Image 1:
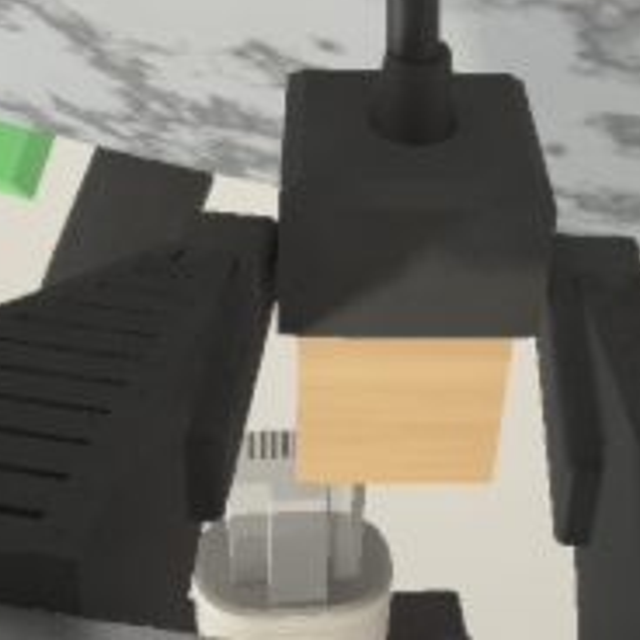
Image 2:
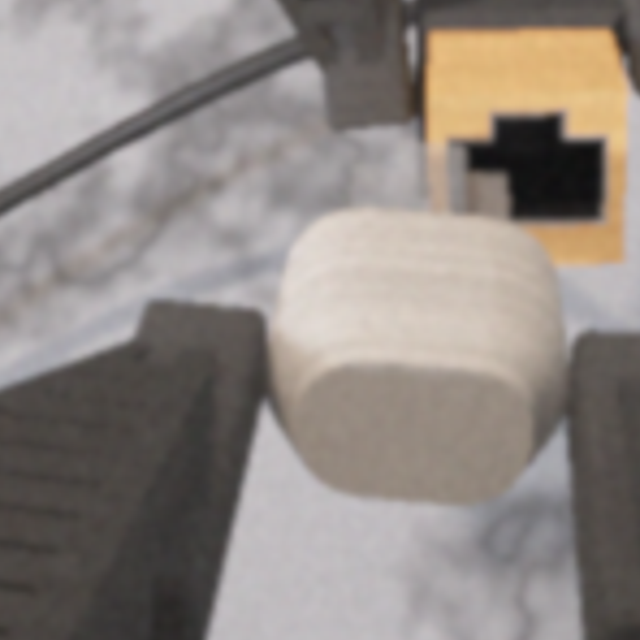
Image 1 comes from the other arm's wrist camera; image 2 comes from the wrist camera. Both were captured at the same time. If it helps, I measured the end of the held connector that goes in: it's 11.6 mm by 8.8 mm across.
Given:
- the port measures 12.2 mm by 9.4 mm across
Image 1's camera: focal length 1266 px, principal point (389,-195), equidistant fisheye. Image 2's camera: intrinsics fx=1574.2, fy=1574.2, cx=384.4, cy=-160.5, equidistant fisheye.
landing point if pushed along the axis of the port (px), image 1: (295,417)
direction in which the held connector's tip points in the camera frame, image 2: [0.04, -0.18, 0.98]
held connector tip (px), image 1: (294,453)
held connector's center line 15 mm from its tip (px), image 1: (292,558)
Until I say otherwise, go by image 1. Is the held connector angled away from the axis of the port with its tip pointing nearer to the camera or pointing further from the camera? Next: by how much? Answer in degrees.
0°
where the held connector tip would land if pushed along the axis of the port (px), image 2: (427,184)
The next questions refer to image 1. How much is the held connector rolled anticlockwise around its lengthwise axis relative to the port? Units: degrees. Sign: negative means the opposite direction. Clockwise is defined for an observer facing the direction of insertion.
-6
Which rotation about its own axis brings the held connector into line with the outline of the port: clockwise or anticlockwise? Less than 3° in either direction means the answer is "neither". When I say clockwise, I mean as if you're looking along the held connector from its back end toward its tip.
anticlockwise
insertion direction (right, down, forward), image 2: [0.04, -0.18, 0.98]
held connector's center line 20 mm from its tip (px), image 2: (419,331)
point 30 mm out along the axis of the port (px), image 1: (373,622)
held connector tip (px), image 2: (425,207)
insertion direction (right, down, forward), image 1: [0.05, -0.96, -0.29]
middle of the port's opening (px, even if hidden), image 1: (390,419)
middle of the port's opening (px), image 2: (527,181)
